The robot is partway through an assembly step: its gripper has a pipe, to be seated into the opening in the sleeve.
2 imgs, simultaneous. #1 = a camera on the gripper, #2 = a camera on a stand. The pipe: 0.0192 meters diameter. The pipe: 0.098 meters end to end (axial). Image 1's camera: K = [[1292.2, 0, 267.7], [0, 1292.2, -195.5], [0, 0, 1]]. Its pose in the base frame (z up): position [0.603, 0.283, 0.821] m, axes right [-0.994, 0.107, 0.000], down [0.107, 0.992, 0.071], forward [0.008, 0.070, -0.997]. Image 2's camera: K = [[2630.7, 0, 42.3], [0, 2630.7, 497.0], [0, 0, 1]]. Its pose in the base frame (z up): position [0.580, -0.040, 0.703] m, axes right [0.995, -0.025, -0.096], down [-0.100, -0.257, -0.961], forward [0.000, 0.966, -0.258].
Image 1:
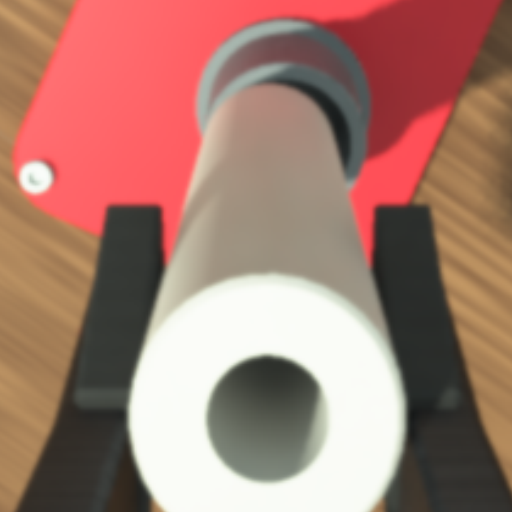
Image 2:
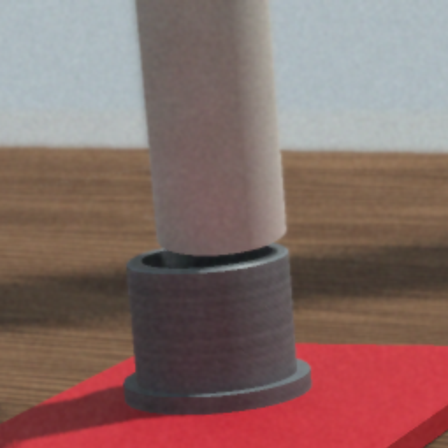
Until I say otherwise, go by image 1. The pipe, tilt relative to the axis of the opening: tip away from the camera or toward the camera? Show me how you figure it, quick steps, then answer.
If it were straight, the pipe would be seen about 19° from end-on
It's seen about 11° from end-on
Its back end leans 19 - 11 = 8° toward the camera, so its tip points away from the camera
Answer: away
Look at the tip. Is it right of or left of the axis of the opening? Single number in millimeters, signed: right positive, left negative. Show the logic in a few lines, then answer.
Tip at (268, 151), opening at (284, 144)
Gap along the axis ≈ 3.0 mm
Pushed straight in, it lands at (268, 144)
Its miss has a component of 16.3 px left
Scale that way ≈ 6.79 px/mm
Offset = 16.3 / 6.79 = 2.4 mm
Answer: -2.4
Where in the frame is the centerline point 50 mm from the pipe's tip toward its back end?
(268, 240)
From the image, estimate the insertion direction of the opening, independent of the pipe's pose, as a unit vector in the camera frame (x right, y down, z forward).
[0.00, -0.07, 1.00]
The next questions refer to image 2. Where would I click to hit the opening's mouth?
(206, 255)
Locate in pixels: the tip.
(221, 234)
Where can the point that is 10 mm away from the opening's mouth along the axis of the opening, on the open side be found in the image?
(201, 188)
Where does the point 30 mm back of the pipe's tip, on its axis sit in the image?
(204, 35)
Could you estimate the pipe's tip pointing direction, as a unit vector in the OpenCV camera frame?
[0.11, 0.91, 0.40]
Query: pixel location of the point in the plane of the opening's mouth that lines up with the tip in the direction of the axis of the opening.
(223, 254)
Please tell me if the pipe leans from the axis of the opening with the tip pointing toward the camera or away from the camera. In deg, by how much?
away, 9 degrees
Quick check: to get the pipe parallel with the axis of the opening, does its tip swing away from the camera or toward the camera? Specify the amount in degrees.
toward, 9 degrees
